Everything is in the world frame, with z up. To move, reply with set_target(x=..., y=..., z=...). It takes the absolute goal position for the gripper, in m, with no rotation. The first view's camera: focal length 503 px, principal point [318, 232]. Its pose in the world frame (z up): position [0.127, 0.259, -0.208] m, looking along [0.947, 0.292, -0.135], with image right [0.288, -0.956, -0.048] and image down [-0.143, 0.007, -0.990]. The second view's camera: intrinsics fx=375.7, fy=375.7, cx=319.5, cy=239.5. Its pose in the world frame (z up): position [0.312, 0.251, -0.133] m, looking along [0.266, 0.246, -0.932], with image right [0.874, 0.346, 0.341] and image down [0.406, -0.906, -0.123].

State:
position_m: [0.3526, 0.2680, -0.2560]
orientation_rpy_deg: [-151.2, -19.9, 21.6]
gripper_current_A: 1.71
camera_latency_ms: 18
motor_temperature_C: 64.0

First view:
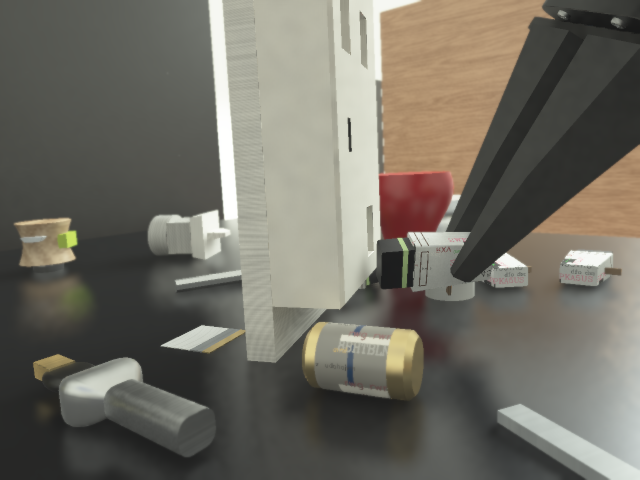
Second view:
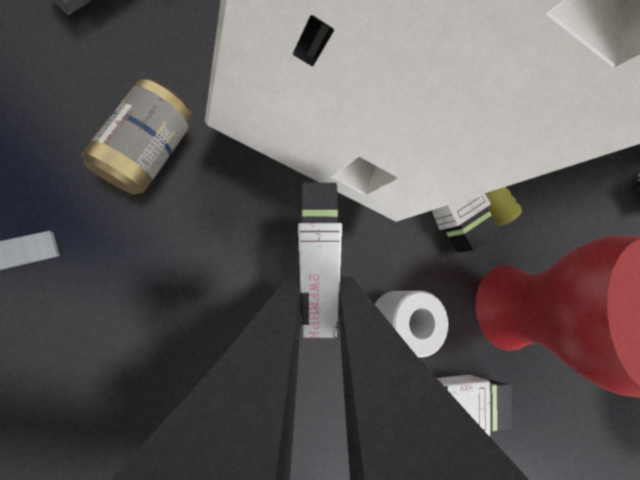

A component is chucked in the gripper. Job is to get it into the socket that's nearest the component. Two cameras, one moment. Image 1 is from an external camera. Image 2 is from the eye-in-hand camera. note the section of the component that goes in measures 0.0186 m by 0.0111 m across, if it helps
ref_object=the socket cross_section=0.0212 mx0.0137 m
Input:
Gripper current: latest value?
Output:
1.71 A

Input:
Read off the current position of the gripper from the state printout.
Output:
[0.3526, 0.2680, -0.2560]

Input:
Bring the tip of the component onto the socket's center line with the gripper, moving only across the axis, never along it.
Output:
set_target(x=0.3609, y=0.2680, z=-0.2420)
